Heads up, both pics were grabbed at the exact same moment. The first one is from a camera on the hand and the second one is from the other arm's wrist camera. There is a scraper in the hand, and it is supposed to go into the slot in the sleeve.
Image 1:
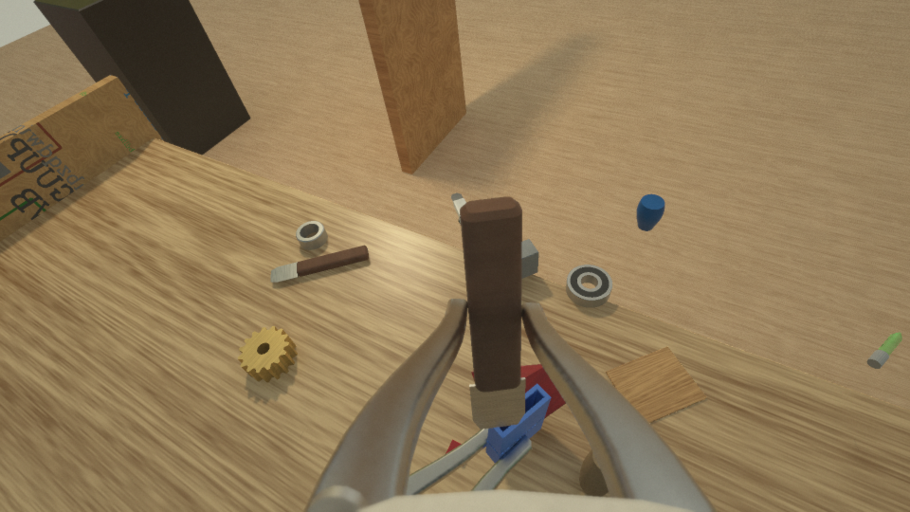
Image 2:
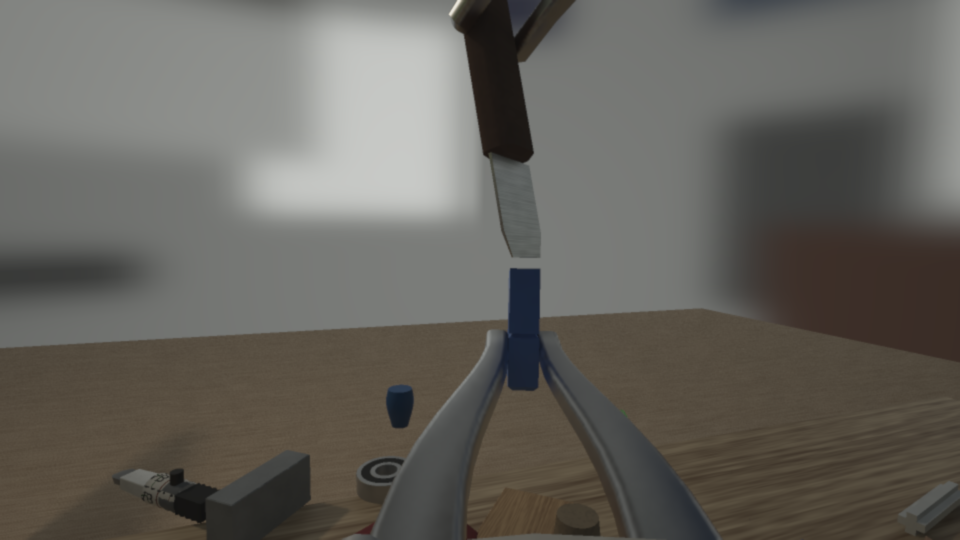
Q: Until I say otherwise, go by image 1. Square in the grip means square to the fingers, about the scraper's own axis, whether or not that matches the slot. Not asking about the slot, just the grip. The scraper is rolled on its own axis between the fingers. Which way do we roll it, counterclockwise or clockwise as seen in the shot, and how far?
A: Clockwise, 10°

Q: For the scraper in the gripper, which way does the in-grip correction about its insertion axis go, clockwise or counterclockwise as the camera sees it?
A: clockwise

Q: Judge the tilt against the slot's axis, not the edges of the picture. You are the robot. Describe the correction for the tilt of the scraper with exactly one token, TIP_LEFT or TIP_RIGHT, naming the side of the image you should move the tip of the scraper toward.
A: TIP_LEFT

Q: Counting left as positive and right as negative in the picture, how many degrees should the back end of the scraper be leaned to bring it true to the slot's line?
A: -7°

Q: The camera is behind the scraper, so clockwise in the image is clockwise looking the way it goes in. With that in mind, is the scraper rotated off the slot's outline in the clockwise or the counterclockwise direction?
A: It's rotated off in the clockwise direction.

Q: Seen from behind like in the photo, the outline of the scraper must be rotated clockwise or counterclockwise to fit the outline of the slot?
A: counterclockwise

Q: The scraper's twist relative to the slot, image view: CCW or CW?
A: CW

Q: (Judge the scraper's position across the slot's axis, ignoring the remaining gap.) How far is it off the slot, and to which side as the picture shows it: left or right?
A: 8.3 mm to the left

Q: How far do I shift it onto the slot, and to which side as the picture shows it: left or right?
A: 8.3 mm to the right

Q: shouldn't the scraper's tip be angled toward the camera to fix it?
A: no

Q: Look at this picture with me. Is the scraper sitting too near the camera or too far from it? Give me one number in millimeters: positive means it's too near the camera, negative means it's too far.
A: +12.1 mm
